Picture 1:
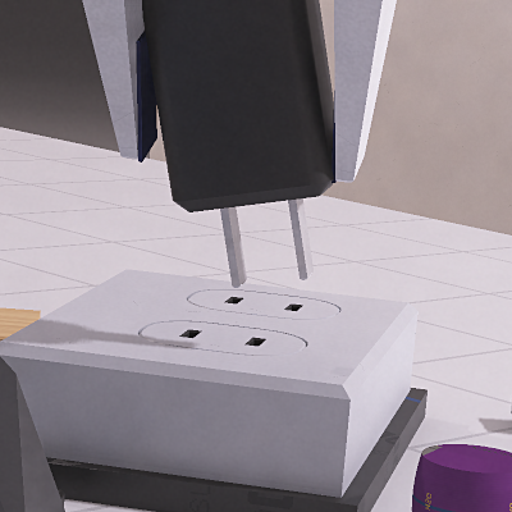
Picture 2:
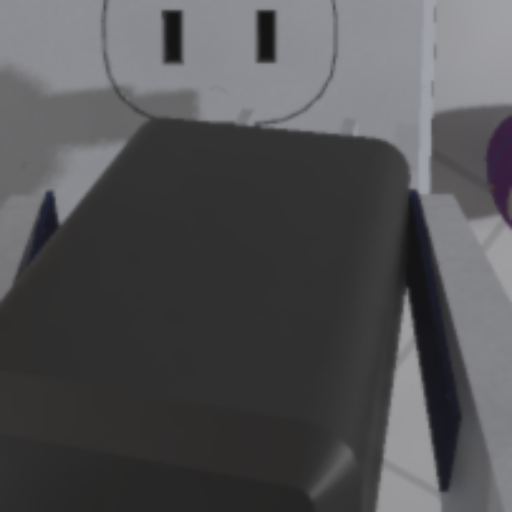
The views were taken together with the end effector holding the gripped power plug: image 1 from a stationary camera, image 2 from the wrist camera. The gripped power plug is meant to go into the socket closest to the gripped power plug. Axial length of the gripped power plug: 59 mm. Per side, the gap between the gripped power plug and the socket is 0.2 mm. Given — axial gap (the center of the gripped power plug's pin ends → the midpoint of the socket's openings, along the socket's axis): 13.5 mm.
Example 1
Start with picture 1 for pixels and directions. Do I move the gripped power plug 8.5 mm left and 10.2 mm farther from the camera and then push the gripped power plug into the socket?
Not yet. Swing the gripped power plug's back end 13.4 degrees right, pivoting on its tip. Then make that move, and push it straight in.

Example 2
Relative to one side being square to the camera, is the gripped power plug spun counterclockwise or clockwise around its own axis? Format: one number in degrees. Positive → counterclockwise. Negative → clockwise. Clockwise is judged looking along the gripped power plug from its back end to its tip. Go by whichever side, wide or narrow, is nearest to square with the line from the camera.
-12.9
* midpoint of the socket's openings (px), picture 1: (223, 337)
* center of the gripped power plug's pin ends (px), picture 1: (273, 280)
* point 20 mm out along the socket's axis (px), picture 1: (231, 233)
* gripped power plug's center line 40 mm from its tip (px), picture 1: (240, 63)
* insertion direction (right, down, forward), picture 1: [-0.08, 0.97, 0.22]
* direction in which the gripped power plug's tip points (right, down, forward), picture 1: [0.15, 0.97, 0.21]
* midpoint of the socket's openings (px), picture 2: (219, 37)
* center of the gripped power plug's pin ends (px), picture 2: (299, 136)
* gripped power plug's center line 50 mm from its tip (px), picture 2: (170, 442)
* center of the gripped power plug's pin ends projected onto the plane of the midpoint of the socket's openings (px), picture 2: (295, 94)
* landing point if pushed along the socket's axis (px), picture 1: (267, 352)
